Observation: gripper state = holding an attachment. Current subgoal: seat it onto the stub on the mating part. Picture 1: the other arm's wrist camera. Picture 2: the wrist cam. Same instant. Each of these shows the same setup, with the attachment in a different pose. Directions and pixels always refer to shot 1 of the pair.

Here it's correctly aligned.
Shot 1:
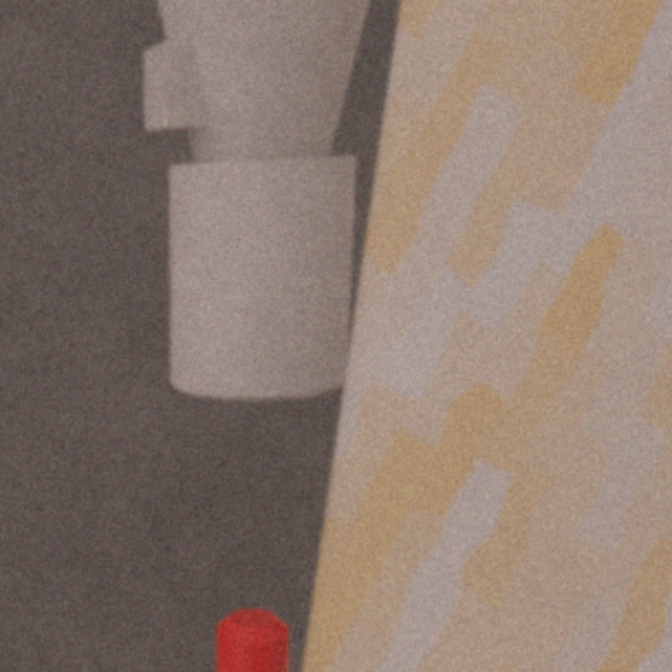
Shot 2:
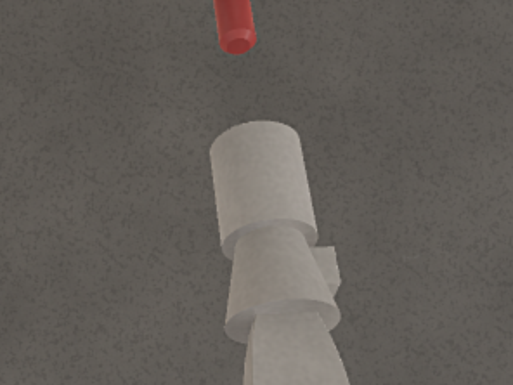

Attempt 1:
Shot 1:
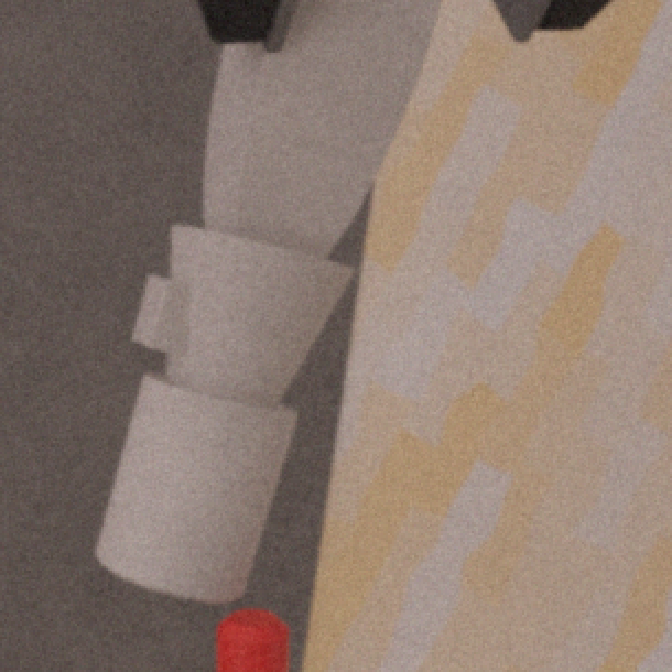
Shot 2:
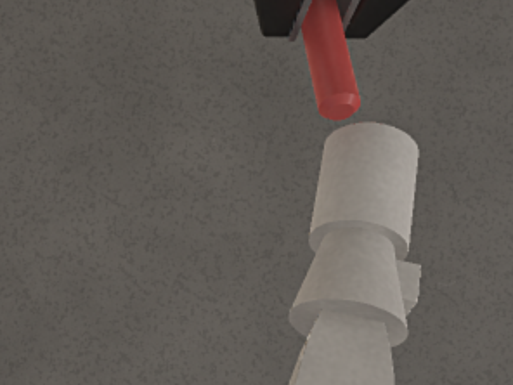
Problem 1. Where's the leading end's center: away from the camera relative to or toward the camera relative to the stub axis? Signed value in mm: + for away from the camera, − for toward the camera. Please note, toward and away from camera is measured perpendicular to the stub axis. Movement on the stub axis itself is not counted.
4
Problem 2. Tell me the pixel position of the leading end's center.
x=167, y=574

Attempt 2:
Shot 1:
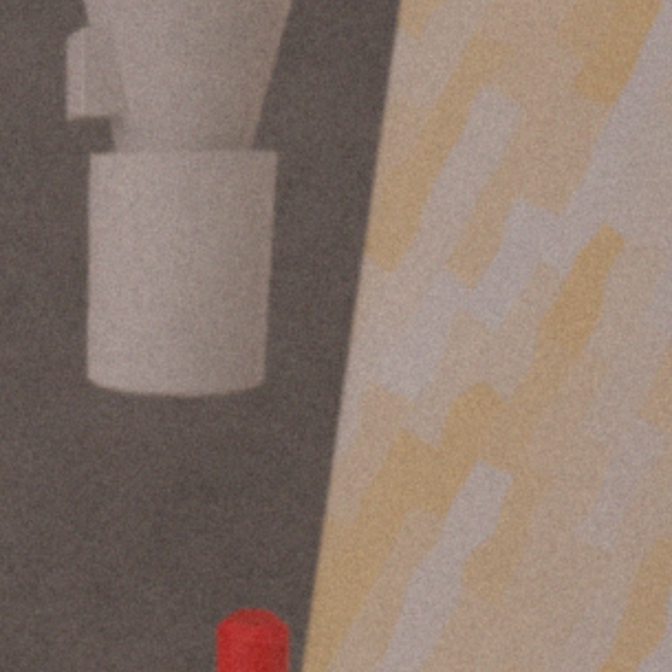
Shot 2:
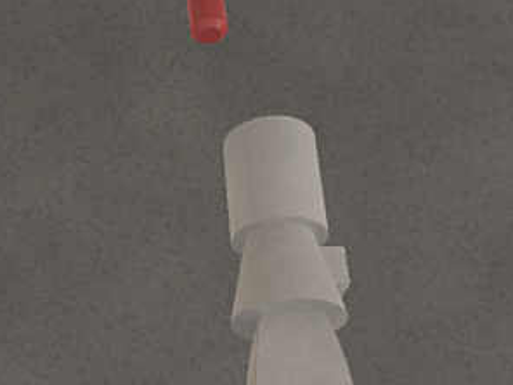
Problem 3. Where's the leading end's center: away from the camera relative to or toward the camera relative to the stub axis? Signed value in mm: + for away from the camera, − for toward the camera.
-2
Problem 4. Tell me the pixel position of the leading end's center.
x=174, y=380

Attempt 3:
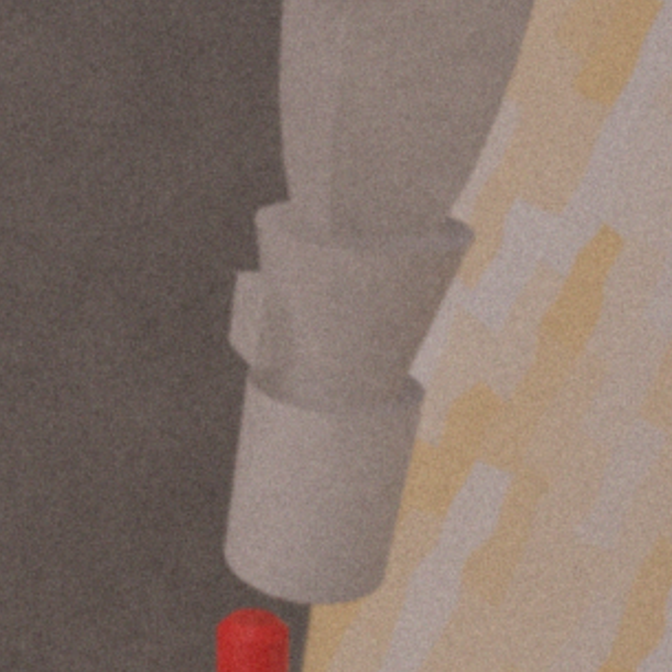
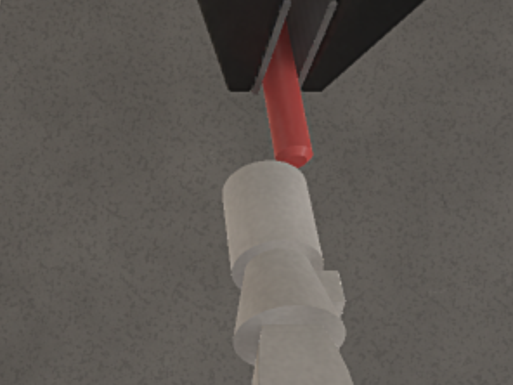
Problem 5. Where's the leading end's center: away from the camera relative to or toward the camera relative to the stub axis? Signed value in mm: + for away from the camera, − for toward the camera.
3
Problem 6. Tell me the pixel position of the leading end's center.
x=303, y=563
